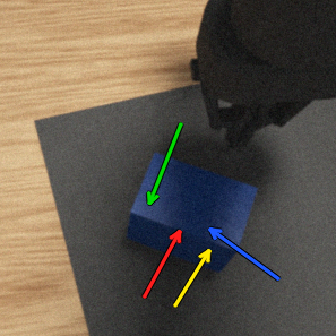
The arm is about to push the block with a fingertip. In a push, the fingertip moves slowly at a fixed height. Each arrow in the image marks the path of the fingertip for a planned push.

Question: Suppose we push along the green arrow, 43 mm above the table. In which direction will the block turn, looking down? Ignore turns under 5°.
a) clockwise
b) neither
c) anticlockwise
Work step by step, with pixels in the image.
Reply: The push goes from (180, 124) to (149, 203).
In the image, it goes mostly down.
The center of mass is at (188, 214). Projected to the push's height, it's at (193, 203).
The push's line passes left of the center of mass.
Pushing down, left of the center of mass, turns it counterclockwise.
Answer: c
